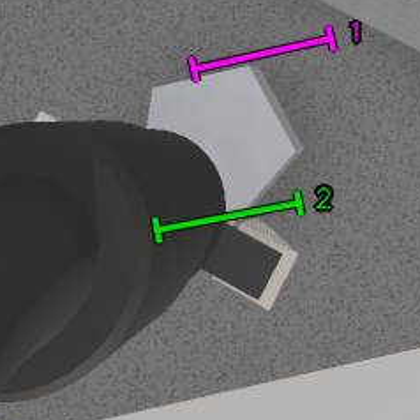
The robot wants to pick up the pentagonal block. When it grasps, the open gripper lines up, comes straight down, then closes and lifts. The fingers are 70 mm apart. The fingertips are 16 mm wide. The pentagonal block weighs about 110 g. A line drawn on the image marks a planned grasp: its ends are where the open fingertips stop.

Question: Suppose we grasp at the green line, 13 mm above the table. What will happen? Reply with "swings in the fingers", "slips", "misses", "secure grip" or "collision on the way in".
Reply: slips
